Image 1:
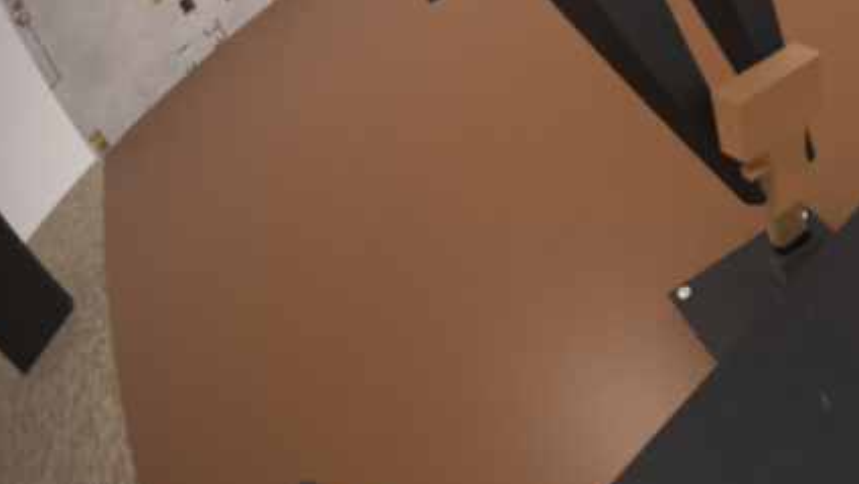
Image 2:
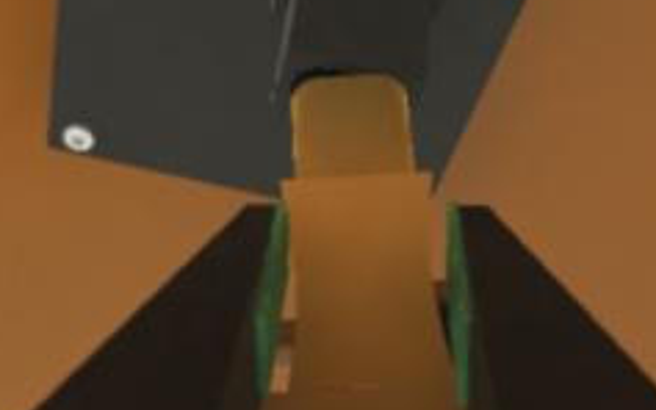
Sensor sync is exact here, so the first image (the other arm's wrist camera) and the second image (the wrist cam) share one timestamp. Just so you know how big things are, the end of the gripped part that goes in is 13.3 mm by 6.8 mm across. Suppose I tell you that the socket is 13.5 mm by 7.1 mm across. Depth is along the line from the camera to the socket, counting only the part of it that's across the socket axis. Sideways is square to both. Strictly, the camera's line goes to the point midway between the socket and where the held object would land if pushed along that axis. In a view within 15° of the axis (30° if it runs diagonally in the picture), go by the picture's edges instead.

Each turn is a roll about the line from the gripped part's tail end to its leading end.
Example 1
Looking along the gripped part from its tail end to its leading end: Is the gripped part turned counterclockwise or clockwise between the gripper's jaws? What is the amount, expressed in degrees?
0.0 degrees
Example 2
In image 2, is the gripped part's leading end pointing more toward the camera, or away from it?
Away
